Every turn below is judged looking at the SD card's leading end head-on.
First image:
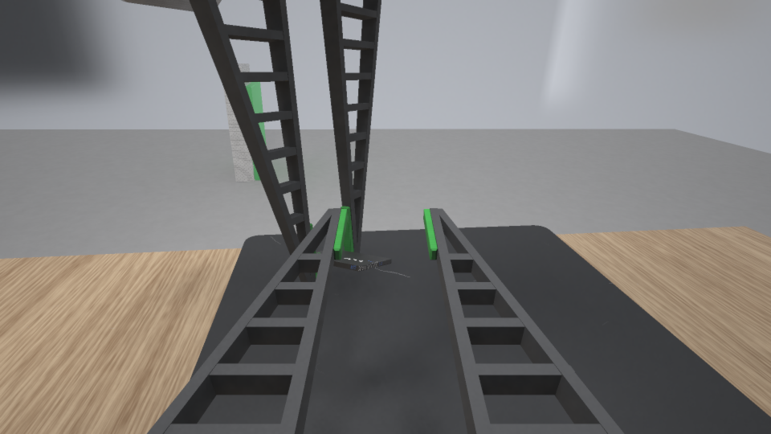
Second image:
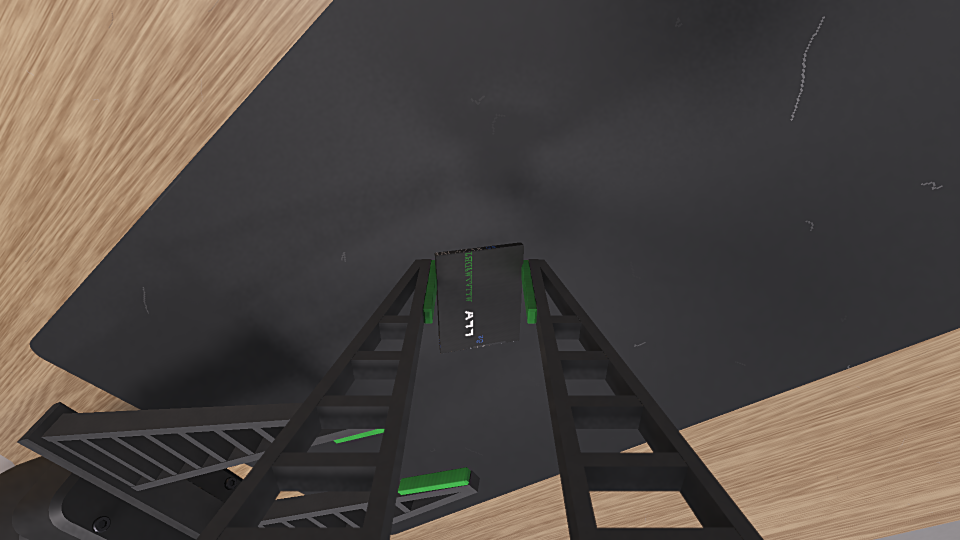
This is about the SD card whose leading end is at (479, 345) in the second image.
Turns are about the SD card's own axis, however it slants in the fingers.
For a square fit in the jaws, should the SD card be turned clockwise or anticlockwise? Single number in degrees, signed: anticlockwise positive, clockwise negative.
+15
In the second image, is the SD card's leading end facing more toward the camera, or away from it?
Away
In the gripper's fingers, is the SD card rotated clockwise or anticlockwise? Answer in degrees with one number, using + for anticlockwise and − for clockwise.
-15
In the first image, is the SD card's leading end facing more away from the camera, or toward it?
Toward
